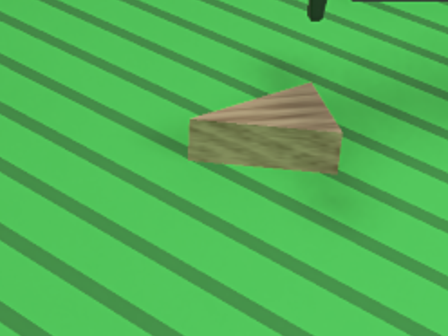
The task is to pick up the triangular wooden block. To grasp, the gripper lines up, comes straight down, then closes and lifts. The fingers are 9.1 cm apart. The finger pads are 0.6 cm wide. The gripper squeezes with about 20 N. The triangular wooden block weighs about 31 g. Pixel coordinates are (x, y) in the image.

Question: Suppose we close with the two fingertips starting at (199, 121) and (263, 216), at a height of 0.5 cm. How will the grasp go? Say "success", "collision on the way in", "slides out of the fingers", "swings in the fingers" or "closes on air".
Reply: success
